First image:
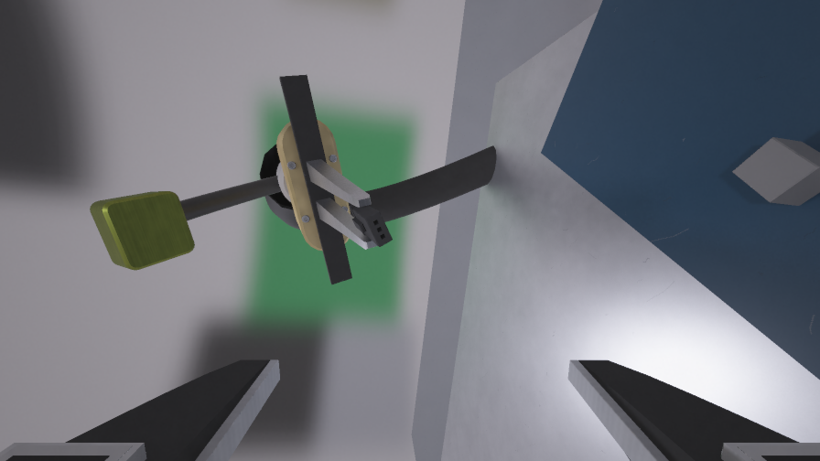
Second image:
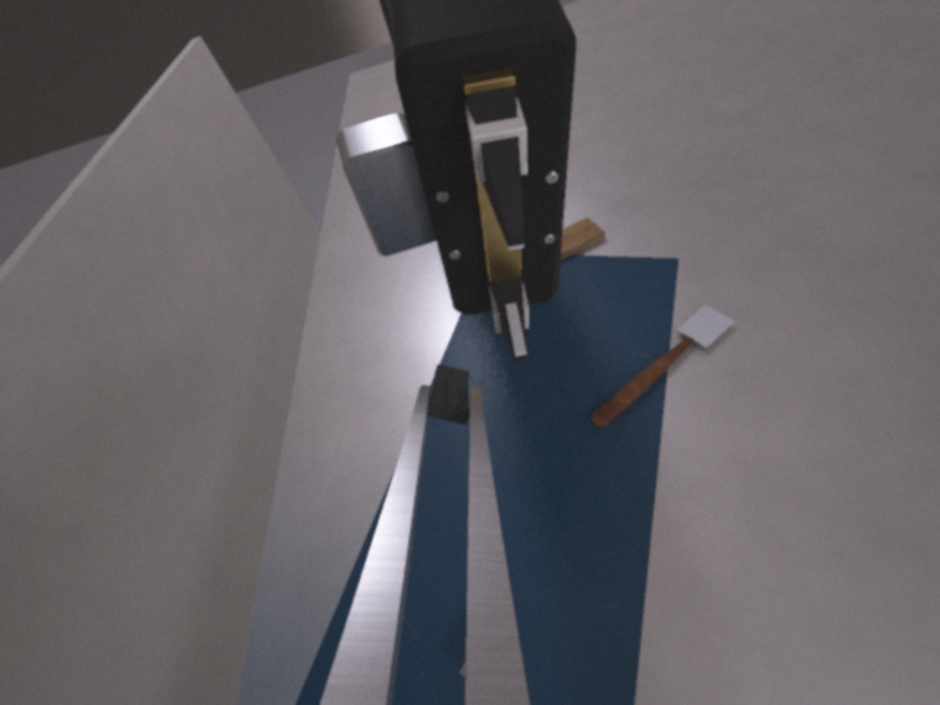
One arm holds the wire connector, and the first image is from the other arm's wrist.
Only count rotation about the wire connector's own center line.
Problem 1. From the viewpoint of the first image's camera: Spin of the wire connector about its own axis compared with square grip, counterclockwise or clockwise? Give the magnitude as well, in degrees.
Counterclockwise, 15°
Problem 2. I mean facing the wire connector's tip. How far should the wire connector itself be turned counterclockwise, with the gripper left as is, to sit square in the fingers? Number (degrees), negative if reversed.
-15
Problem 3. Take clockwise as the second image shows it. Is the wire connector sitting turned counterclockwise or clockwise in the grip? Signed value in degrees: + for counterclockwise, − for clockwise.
-15
